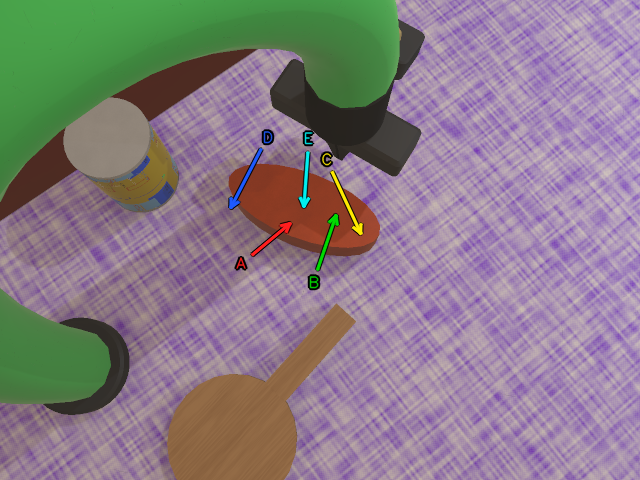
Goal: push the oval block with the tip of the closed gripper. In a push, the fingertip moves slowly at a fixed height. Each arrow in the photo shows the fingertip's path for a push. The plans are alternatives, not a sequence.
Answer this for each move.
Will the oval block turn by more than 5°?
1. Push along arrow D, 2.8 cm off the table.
Yes
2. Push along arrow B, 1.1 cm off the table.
Yes
